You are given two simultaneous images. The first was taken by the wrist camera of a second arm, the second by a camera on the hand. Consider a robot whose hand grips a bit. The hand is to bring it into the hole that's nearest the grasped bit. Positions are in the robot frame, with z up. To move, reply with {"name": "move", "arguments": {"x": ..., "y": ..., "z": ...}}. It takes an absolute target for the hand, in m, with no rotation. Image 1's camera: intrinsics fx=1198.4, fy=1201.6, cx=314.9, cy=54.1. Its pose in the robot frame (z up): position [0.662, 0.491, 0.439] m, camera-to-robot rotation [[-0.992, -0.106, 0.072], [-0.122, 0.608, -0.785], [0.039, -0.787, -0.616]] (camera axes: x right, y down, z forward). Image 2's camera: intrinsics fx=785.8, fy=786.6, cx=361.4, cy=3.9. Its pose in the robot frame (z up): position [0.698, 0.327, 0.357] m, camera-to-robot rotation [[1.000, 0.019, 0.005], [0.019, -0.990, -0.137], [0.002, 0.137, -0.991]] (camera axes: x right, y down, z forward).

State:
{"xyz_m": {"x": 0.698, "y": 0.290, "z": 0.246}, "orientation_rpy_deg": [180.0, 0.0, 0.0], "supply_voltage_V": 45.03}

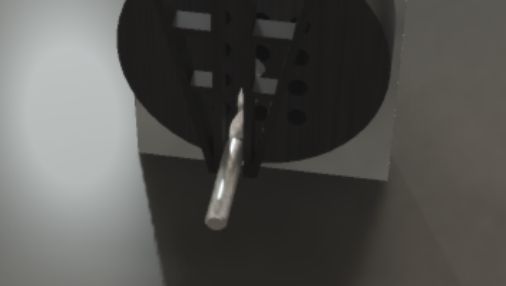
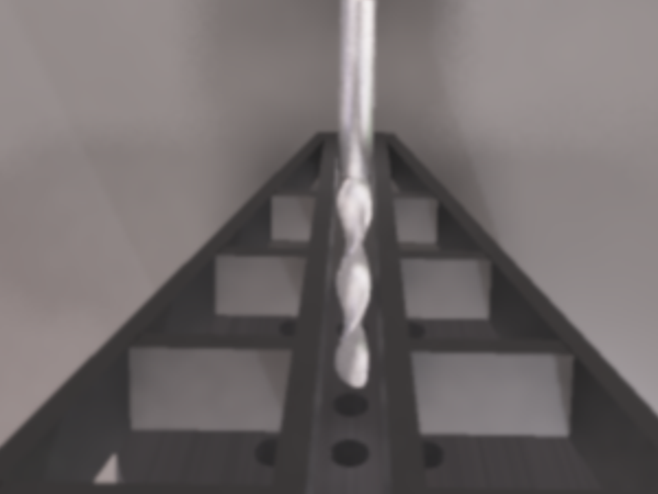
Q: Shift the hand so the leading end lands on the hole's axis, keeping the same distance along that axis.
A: {"name": "move", "arguments": {"x": 0.698, "y": 0.290, "z": 0.246}}
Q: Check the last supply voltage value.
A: 45.03 V
